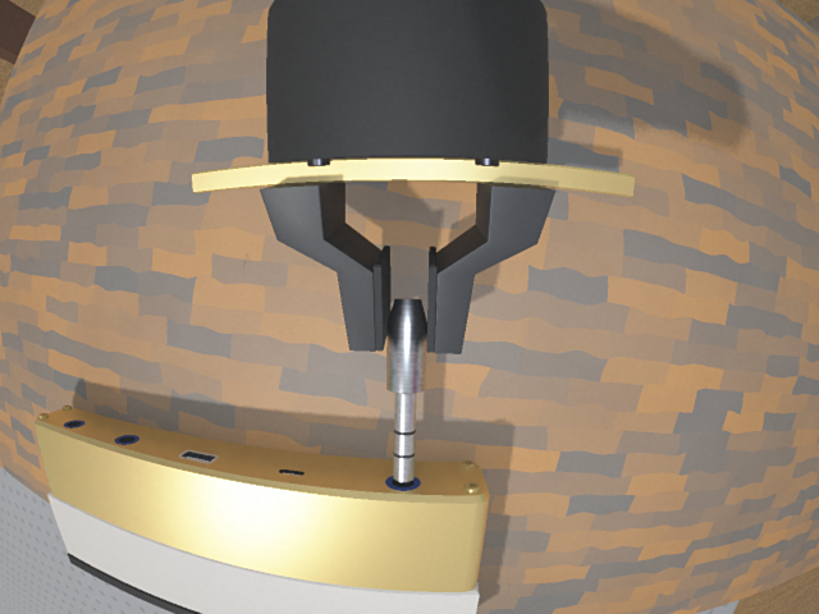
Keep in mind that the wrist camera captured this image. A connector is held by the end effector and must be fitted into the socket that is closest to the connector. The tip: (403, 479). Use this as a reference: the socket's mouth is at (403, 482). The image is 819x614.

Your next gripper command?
It's lined up and straight, so guide it straight in.
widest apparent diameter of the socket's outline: 22 px
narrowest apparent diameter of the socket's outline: 10 px
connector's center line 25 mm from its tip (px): (405, 404)
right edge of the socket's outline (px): (414, 482)
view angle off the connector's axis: 62 degrees
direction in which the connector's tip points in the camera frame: [-0.02, 1.00, 0.06]
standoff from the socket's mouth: 1 mm
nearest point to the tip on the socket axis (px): (403, 479)
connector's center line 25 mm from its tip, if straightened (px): (405, 404)
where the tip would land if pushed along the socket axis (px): (403, 482)
